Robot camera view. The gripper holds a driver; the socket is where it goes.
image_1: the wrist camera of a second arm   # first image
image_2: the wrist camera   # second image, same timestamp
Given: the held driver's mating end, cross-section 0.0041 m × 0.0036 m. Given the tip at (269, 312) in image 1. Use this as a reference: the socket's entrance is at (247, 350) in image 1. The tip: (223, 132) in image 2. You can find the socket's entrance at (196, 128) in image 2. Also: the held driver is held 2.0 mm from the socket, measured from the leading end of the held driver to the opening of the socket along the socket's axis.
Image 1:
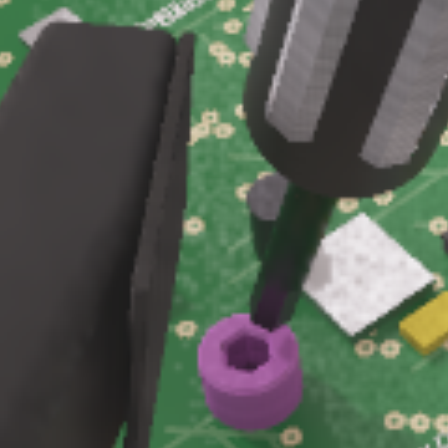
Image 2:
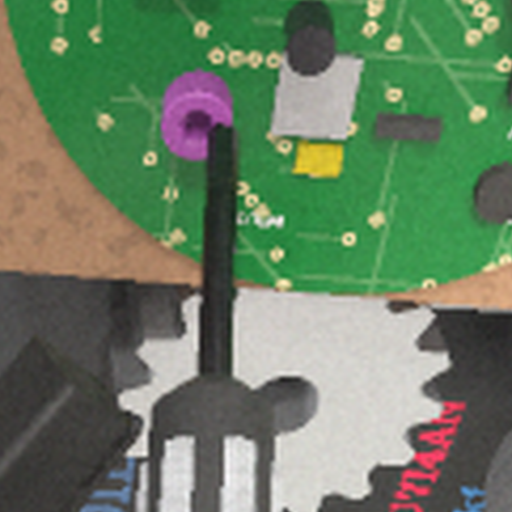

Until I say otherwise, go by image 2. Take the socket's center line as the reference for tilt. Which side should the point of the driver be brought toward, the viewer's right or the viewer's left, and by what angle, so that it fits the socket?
The viewer's left, 2°
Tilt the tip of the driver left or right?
Left
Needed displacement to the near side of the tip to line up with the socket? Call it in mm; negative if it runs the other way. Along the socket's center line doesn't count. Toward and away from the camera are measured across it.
-0.3
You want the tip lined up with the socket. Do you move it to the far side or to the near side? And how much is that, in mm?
Far side, 0.3 mm
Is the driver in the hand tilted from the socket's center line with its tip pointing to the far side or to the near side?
Near side
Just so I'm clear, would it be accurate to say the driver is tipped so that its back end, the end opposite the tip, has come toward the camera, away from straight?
No
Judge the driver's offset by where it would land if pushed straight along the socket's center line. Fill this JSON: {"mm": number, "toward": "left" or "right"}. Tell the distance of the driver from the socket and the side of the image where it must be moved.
{"mm": 3.4, "toward": "left"}
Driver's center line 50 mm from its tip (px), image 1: (365, 47)
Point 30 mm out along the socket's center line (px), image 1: (209, 126)
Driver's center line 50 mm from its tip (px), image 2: (209, 485)
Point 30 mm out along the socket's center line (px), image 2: (195, 261)
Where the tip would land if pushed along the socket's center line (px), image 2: (223, 124)
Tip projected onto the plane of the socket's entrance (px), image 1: (271, 325)
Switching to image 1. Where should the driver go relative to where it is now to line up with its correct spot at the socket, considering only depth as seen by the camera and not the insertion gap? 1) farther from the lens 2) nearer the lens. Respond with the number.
2
